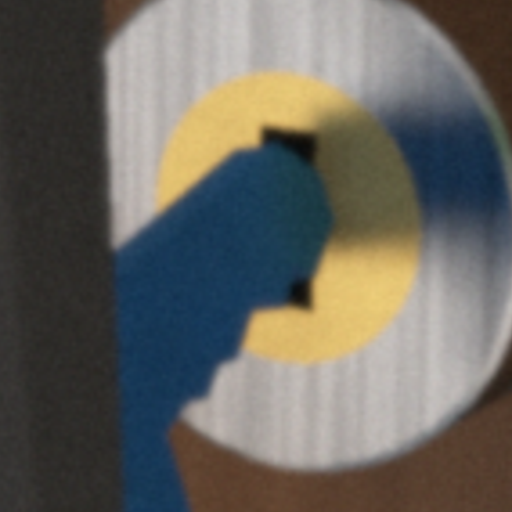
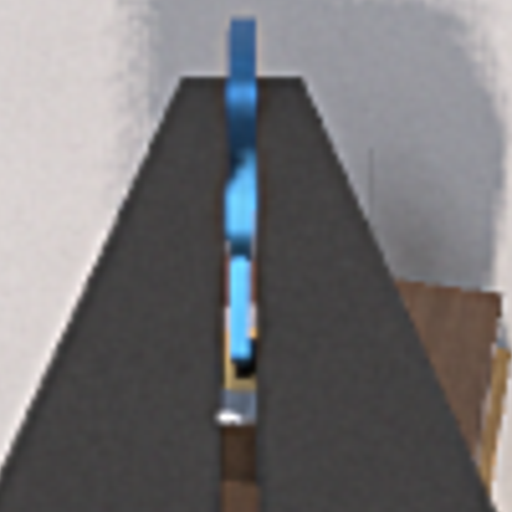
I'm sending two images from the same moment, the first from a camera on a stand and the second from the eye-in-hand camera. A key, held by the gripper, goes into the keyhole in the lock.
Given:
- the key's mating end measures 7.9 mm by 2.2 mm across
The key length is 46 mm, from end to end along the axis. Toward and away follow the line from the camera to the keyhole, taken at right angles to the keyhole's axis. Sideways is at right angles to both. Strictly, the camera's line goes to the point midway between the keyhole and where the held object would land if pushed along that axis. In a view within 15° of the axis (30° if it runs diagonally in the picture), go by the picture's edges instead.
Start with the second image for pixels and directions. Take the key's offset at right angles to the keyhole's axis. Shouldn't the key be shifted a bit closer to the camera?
No
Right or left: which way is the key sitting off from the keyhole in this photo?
left
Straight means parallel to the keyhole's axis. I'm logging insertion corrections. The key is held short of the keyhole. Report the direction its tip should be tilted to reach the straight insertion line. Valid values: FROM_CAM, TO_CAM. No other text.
FROM_CAM
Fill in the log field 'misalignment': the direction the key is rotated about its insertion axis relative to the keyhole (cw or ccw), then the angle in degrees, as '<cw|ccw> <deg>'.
ccw 14
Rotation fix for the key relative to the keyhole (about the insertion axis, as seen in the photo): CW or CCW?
CW
